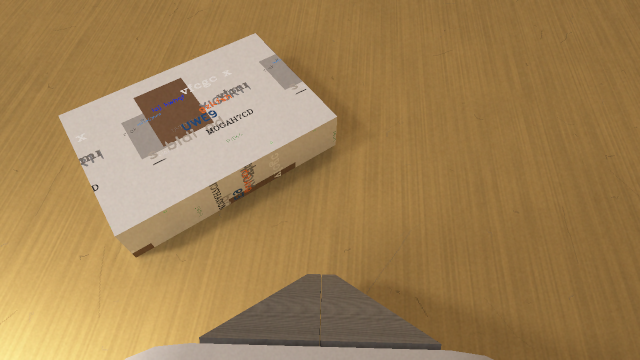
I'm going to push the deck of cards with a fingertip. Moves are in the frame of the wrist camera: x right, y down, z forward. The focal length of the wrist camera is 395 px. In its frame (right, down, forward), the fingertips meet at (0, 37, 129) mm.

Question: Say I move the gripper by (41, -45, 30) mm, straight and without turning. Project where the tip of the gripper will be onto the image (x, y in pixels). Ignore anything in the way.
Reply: (423, 161)

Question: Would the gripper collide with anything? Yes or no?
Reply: No

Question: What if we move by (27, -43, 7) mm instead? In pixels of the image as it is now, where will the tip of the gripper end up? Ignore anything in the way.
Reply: (400, 163)

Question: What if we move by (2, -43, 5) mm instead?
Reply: (326, 163)

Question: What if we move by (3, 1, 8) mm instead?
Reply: (328, 291)

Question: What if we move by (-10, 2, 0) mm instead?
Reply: (289, 301)
